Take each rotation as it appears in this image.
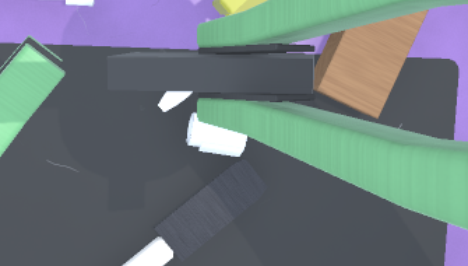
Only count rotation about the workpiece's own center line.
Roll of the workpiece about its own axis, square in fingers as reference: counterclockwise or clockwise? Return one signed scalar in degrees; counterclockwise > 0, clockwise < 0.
+5
